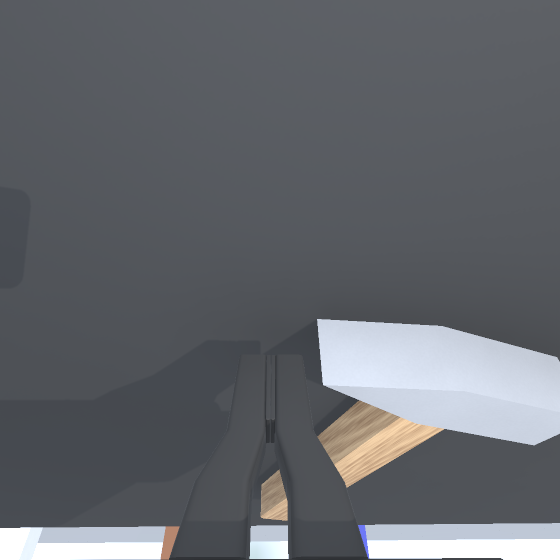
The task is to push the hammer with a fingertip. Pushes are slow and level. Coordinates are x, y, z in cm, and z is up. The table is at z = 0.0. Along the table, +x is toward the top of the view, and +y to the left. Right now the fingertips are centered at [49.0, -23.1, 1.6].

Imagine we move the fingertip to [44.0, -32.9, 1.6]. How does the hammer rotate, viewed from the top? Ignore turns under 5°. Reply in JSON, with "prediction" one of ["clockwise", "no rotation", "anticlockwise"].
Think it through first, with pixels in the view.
The push goes from [270, 368] to [512, 431].
In the view, it goes mostly right.
The center of mass is at [446, 393]. Projected to the push's height, it's at [449, 403].
The push's line passes below the center of mass.
Pushing right, below the center of mass, turns it counterclockwise.
Answer: {"prediction": "anticlockwise"}

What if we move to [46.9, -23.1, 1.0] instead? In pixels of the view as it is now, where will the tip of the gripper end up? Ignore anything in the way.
[272, 385]
